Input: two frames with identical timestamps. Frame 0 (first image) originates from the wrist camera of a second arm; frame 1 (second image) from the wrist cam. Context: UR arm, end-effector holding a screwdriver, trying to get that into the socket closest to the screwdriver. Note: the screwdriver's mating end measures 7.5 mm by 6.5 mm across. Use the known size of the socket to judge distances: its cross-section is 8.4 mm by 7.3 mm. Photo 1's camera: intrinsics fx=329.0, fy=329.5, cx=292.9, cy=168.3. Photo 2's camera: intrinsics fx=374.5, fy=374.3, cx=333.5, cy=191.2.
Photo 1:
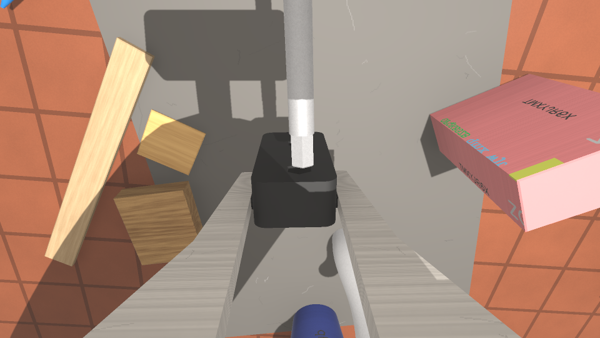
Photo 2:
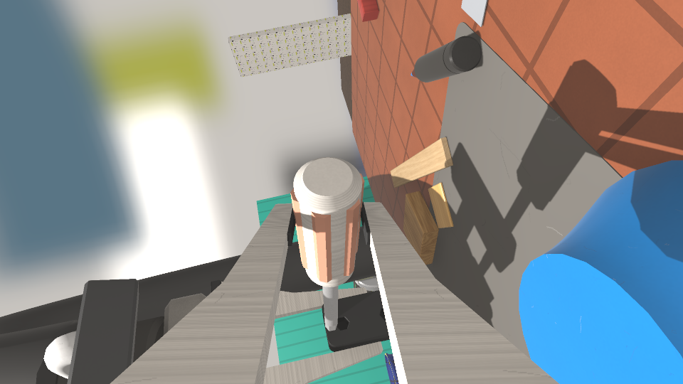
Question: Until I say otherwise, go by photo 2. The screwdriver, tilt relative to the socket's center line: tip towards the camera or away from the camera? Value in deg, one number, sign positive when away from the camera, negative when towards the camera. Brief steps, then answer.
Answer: Tip at (331, 325)
50 mm back along its center line: (330, 292)
If it were straight, that would be at (329, 295)
The difference has a component of 2.3 px away from the camera
At about 1.99 px/mm, that's 2.3 / 1.99 = 1.2 mm
Its back end leans asin(1.2 / 50) = 1° that way, so its tip points towards the camera
Answer: -1
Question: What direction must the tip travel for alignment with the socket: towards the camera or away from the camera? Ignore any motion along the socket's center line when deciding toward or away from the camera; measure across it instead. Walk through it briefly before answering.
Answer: Photo 2: tip at (331, 325), socket at (342, 323)
Photo 1: tip at (302, 164), socket at (299, 168)
Let g be the gap along the axis, d the offset away from photo 2's camera, and s the offset to the right in photo 2
s ≈ -6.7 mm
In photo 2 it looks -1.4 mm out along the axis: 0.28 g + 0.96 d + 0.05 s = -1.4
In photo 1 it looks 1.3 mm out along the axis: 0.93 g + 0.07 d + 0.37 s = 1.3
Solving: g = 4.2 mm, d = -2.3 mm
Answer: away
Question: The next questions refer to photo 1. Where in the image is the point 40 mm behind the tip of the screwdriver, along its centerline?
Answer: (298, 22)
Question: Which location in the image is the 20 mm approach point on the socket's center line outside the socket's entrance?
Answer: (298, 109)
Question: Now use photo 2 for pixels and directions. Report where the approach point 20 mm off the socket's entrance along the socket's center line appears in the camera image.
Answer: (342, 312)
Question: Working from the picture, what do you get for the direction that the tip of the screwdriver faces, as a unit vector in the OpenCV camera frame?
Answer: [0.00, 0.60, 0.80]
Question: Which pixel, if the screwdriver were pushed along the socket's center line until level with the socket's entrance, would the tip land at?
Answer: (331, 327)
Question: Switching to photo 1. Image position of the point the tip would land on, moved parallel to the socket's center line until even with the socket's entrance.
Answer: (302, 177)
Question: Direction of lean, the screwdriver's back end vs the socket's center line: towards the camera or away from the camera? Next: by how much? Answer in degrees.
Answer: away, 1°
